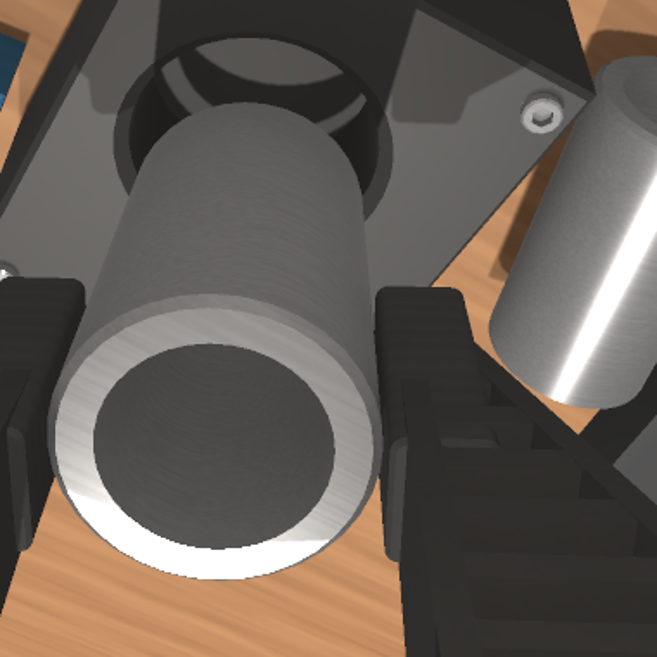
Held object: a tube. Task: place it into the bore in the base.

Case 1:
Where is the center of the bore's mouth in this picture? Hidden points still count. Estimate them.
(252, 155)
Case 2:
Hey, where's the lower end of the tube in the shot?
(247, 212)
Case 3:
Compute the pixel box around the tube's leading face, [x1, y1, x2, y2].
[132, 103, 362, 314]
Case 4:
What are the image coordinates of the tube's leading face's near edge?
(259, 103)
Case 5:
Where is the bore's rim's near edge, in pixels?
(264, 46)
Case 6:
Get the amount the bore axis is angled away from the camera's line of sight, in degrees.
35°
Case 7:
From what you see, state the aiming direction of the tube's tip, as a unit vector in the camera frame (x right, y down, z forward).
[0.03, -0.38, 0.92]
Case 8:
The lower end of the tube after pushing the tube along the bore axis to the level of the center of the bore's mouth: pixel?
(252, 163)
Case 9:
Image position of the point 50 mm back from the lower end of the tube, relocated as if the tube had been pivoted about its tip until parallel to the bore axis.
(216, 505)
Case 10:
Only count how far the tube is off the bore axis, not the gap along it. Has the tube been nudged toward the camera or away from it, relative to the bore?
Away from it
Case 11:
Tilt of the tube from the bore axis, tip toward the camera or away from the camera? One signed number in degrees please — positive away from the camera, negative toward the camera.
15
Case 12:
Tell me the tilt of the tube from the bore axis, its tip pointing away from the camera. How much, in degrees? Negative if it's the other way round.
15
